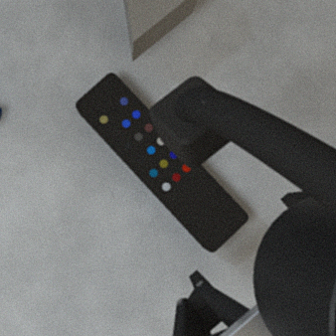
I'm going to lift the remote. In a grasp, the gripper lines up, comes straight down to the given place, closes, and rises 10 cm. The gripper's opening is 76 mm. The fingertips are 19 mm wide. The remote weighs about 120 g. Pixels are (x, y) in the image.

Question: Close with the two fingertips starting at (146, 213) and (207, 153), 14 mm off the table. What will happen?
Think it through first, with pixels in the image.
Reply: Way in: clear.
The fingers overlap it by 5 mm from their tips.
Width at the pads: 46 mm
Once gripped, the pads press on it head-on.
Weight: about 120 g
Center of mass: (159, 161), 23 mm horizontally from the middle of where it's gripped
The pads can hold that.
Answer: It's held firmly, and lifts cleanly.
